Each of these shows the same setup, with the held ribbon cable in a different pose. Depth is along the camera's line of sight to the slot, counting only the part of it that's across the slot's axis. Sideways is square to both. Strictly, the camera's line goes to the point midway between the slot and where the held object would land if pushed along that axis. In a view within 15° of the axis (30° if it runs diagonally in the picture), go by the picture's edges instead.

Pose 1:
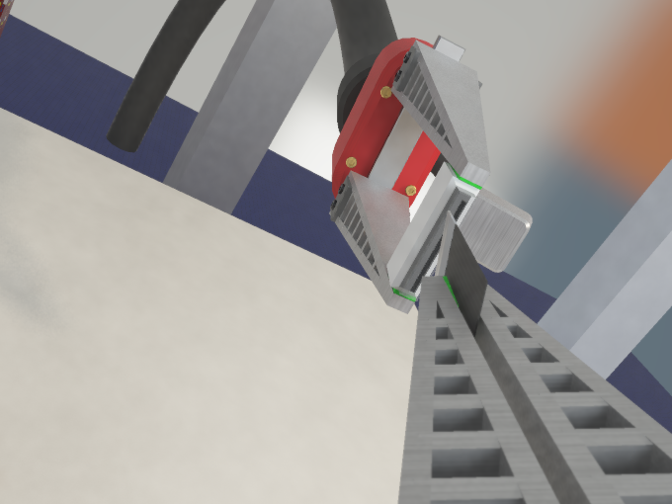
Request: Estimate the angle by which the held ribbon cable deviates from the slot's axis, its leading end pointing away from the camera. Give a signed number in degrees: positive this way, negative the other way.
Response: 1
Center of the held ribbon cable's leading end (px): [437, 266]

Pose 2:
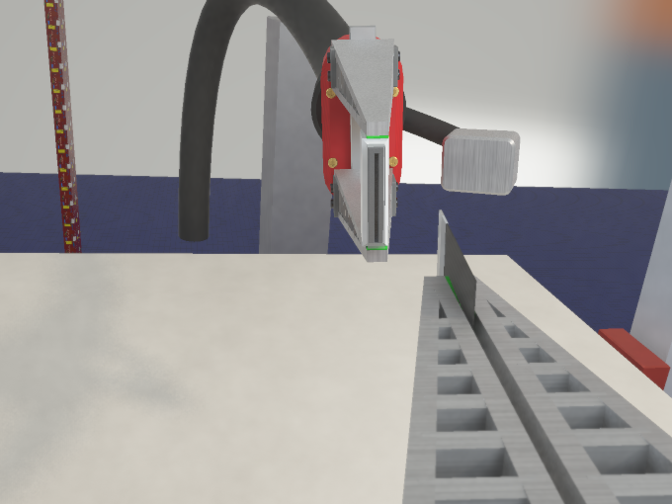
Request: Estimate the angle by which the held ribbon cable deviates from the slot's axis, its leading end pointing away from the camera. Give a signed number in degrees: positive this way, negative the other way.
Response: 0
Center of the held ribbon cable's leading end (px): [437, 266]

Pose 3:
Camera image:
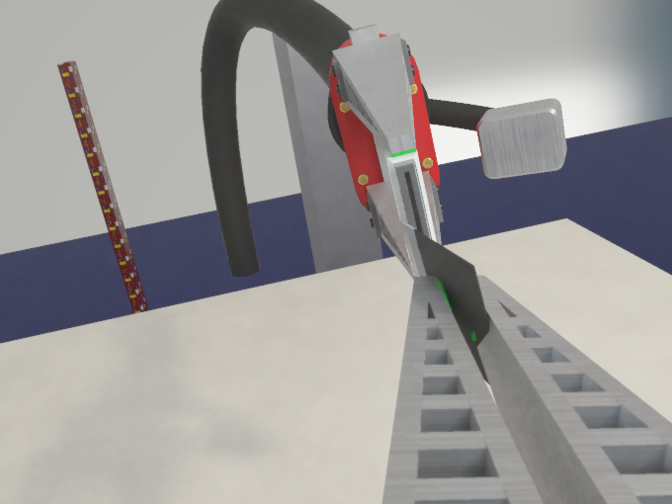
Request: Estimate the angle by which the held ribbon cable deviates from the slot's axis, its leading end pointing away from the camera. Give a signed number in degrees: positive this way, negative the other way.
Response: 2
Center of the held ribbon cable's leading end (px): [415, 275]

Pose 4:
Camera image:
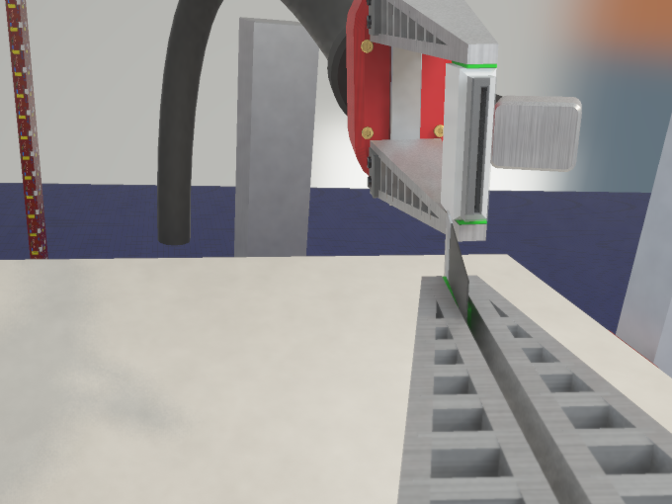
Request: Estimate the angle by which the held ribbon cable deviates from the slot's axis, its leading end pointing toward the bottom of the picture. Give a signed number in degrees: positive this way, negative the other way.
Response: -1
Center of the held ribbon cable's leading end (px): [445, 266]
